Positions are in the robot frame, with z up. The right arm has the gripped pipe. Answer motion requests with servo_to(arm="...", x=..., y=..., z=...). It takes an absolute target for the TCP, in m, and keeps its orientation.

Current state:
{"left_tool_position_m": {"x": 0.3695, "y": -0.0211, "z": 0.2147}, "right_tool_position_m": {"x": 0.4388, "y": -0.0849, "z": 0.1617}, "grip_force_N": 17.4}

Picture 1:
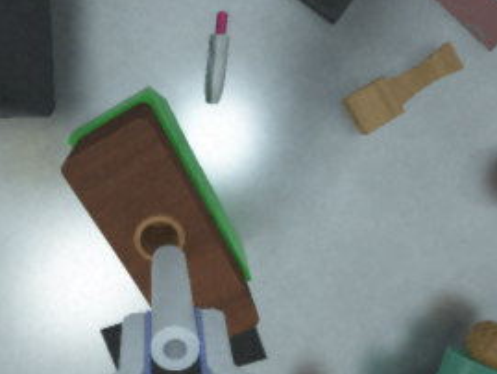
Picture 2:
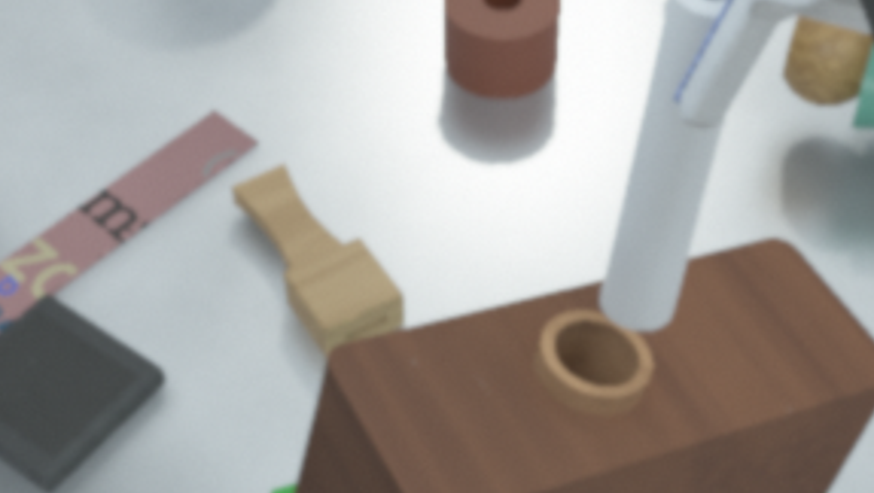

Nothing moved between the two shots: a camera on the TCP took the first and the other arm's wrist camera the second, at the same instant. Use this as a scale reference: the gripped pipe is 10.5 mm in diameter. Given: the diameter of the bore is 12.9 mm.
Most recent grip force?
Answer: 17.4 N
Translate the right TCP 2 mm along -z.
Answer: servo_to(arm="right", x=0.4388, y=-0.0849, z=0.1597)
